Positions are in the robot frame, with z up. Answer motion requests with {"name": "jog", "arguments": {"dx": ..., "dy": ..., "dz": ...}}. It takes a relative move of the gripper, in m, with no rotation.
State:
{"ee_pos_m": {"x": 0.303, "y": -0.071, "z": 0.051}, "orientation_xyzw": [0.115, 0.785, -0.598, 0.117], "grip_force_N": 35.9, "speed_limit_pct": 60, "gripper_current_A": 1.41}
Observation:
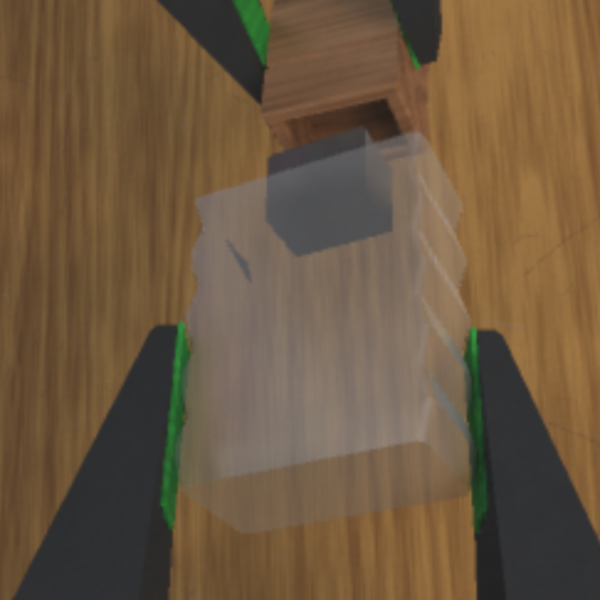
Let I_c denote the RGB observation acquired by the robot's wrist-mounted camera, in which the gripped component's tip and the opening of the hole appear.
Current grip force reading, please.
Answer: 35.9 N
